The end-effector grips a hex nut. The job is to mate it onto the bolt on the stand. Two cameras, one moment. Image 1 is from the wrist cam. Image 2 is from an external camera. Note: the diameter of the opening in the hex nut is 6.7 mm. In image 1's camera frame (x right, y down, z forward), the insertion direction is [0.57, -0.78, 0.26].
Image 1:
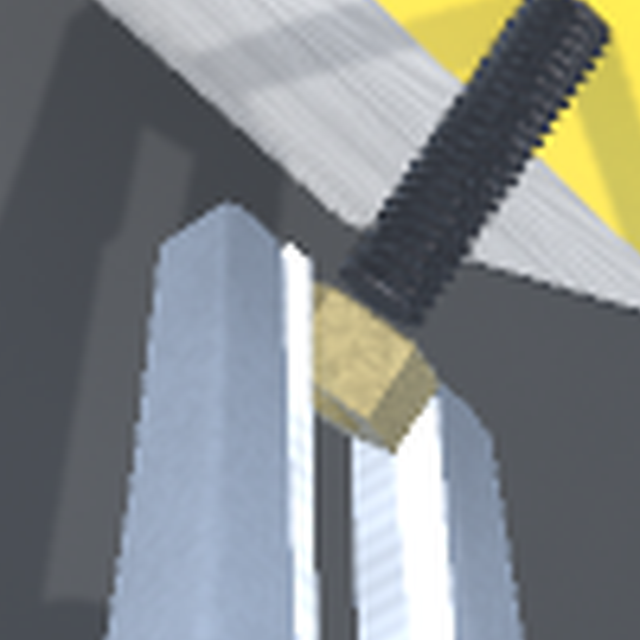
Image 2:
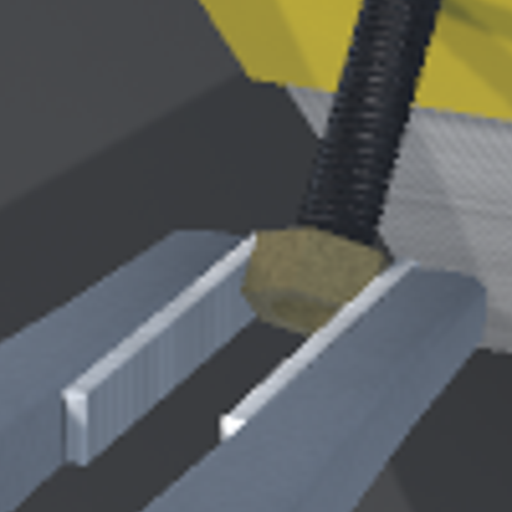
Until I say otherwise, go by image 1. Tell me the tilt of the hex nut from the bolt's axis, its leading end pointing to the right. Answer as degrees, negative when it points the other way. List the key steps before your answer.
Leading end at (363, 324)
10 mm back along its center line: (265, 469)
If it were straight, that would be at (265, 470)
The difference has a component of 0.2 px to the left
At about 17.96 px/mm, that's 0.2 / 17.96 = 0.0 mm
Its tail end leans asin(0.0 / 10) = 0° that way
Answer: 0
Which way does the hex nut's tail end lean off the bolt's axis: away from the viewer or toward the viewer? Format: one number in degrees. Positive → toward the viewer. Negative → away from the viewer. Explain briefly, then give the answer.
If it were straight, the hex nut would be seen about 80° from end-on
It's seen about 80° from end-on
Its tail end leans 80 - 80 = 0°
Answer: 0
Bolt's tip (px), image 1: (378, 300)
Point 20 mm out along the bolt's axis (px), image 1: (180, 596)
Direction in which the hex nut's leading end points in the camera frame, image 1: [0.57, -0.78, 0.26]
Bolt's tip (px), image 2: (335, 234)
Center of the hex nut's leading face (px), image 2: (330, 254)
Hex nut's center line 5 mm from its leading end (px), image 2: (312, 315)
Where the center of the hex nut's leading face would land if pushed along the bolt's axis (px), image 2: (336, 234)
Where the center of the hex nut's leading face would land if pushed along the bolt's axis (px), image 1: (378, 300)
